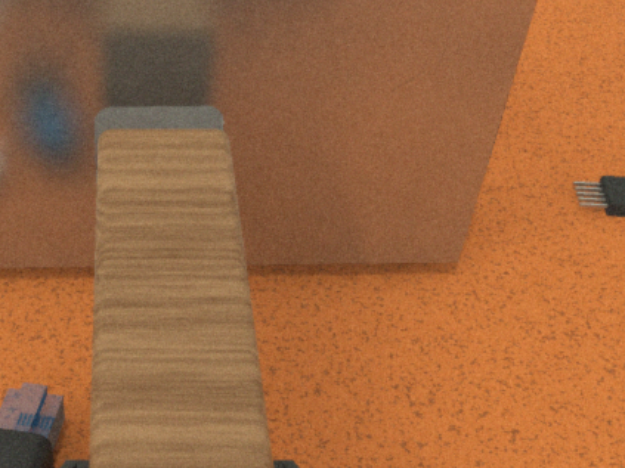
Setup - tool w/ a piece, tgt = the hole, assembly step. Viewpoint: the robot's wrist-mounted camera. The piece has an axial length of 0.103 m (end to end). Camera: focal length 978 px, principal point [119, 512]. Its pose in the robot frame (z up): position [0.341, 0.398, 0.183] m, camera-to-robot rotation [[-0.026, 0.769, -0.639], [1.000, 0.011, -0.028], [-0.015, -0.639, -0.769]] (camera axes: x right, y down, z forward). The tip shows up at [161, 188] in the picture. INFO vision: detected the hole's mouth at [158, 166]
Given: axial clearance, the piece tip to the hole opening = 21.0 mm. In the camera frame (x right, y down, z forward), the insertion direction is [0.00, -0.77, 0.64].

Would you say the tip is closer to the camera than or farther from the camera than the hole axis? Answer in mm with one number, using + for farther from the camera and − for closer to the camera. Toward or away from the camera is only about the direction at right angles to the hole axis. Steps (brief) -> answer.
Tip at [161, 188], hole at [158, 166]
Gap along the axis ≈ 21.0 mm
Pushed straight in, it lands at [159, 134]
Its miss has a component of 31.4 px closer to the camera
Scale that way ≈ 4.2 px/mm
Offset = 31.4 / 4.2 = 7.5 mm
So: -7.5

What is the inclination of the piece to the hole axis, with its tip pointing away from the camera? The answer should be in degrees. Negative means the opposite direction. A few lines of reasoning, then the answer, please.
If it were straight, the piece would be seen about 32° from end-on
It's seen about 32° from end-on
Its tail end leans 32 - 32 = 0°
So: 0

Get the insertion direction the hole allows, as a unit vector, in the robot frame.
[-1.00, -0.03, 0.00]

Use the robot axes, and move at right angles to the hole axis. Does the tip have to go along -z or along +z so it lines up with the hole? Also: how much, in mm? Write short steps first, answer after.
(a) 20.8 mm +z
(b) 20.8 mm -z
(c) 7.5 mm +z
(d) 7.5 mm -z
Move right ≈ -0.6 mm, along [-0.03, 1.00, 0.06]
Move farther from the camera ≈ 7.5 mm, along [0.00, 0.06, -1.00]
z: -0.6 × 0.06 + 7.5 × -1.0 = -7.5 mm
So: d

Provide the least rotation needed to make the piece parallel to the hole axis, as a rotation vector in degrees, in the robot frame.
[0, 0, 0]

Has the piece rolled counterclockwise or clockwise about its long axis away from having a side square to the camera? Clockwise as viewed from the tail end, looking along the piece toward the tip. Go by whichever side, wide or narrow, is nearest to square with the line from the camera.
clockwise
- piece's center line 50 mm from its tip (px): [170, 352]
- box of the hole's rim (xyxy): [93, 105, 224, 221]
